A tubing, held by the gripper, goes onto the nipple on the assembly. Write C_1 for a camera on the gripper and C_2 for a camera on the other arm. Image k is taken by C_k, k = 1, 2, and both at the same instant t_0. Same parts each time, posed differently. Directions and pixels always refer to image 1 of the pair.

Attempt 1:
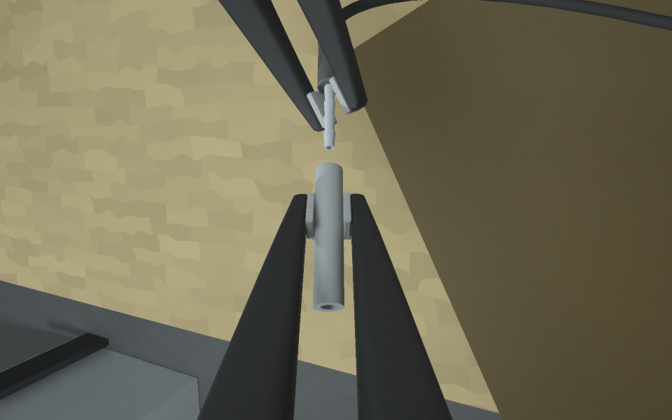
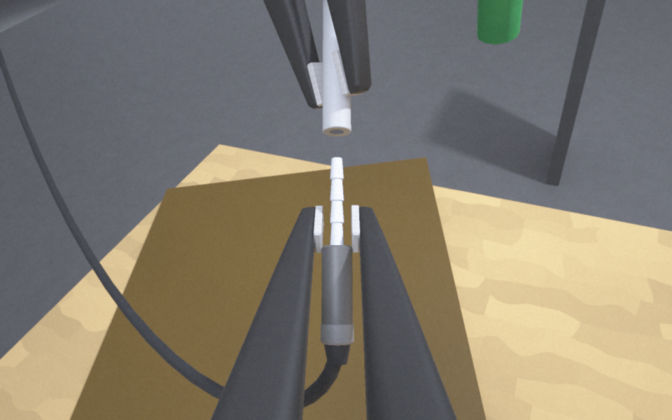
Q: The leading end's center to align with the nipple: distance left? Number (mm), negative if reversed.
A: 0.0
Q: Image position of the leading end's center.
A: (329, 169)
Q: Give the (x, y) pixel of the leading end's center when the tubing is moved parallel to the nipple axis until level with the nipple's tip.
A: (329, 147)

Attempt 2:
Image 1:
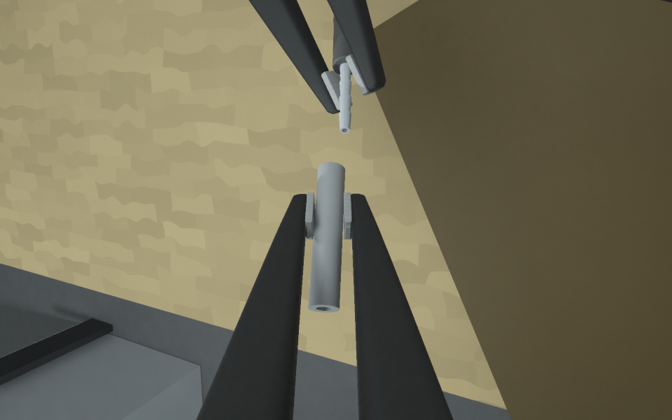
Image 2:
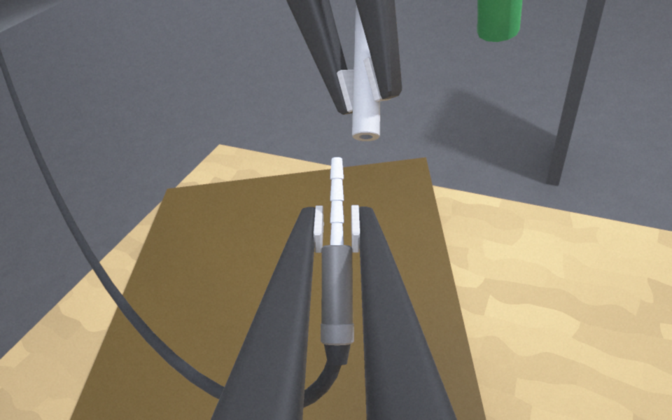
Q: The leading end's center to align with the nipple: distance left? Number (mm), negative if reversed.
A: -4.3
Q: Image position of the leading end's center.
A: (331, 168)
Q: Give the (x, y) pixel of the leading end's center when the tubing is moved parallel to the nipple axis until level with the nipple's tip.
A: (332, 147)

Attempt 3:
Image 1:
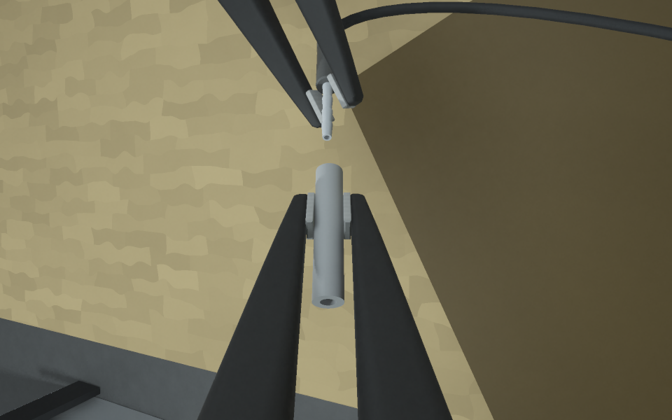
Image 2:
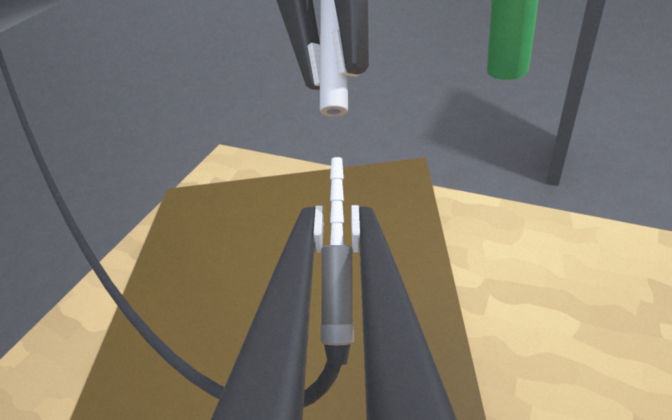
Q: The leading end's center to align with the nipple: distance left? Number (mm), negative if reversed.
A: 1.0
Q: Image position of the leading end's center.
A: (329, 171)
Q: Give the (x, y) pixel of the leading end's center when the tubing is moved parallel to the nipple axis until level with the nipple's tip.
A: (329, 136)

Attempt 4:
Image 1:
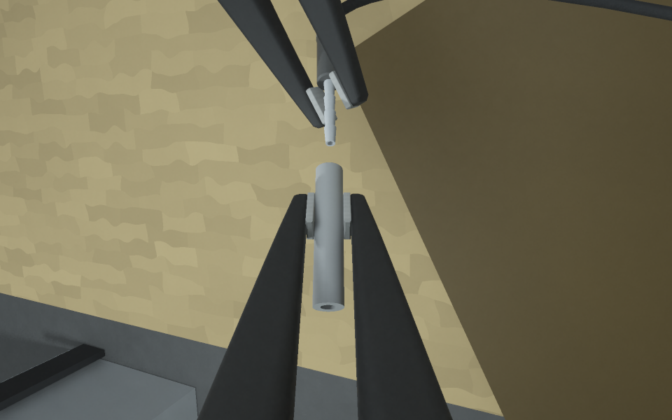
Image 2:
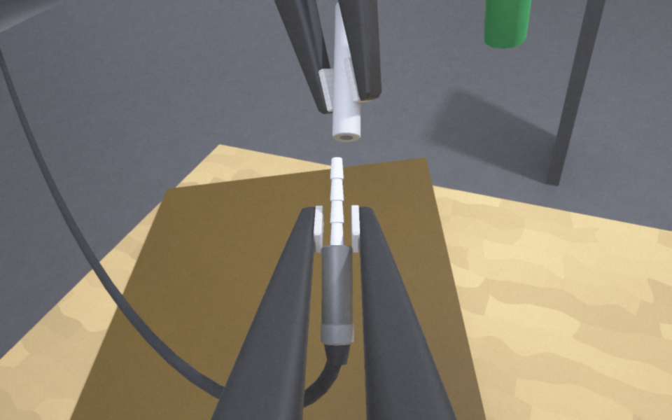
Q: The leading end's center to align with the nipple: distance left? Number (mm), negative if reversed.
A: -0.6
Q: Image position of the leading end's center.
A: (329, 169)
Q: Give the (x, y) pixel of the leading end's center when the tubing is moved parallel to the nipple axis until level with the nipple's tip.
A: (329, 150)

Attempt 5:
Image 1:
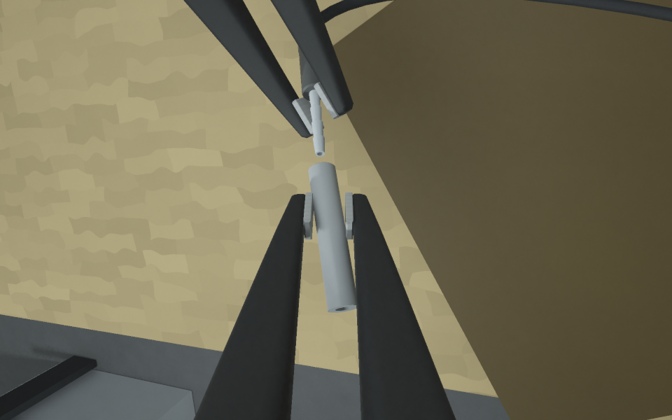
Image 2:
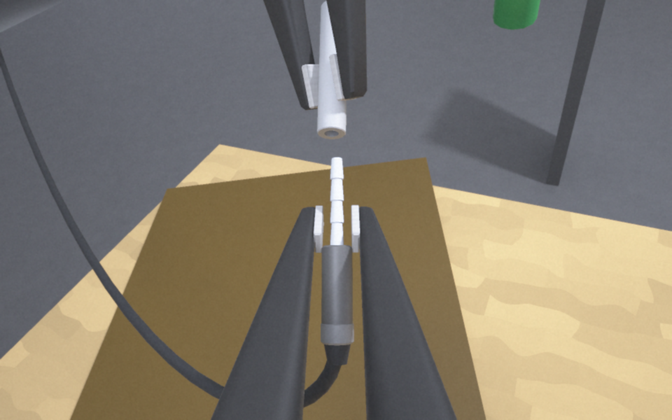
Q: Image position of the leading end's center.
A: (321, 168)
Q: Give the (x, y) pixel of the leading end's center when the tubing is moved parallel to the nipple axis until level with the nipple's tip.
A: (319, 149)
